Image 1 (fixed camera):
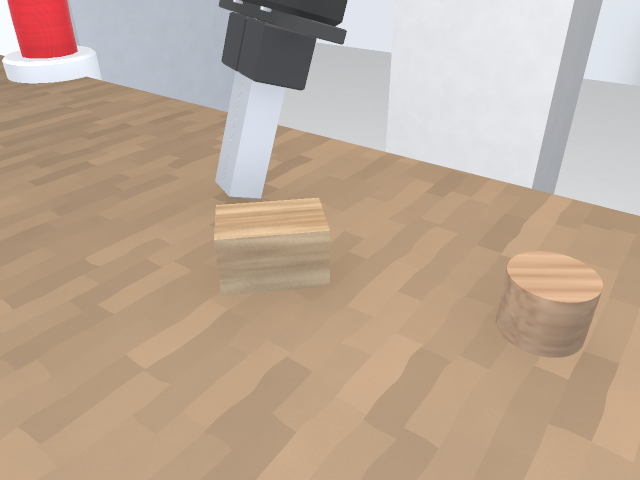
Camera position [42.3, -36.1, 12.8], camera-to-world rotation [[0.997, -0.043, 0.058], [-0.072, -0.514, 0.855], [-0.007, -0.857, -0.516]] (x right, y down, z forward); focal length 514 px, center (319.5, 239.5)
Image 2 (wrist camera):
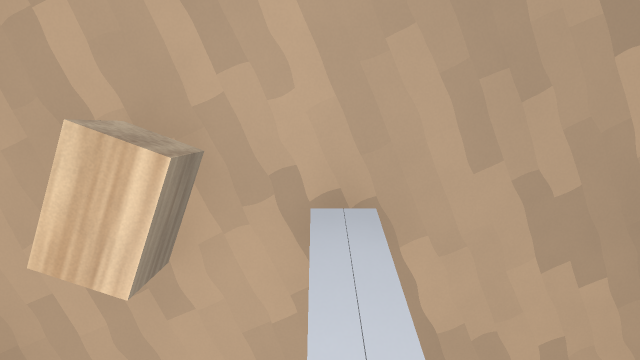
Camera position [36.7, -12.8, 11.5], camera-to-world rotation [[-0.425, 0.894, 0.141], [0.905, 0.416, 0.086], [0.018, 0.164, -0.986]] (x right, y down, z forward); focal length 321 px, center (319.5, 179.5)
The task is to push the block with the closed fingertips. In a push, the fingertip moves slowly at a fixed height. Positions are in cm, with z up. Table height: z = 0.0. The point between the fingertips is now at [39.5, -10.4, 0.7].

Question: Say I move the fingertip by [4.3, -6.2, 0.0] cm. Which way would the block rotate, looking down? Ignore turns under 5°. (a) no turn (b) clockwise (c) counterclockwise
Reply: b

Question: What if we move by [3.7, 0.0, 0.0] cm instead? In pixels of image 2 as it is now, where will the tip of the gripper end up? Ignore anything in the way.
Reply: [298, 317]
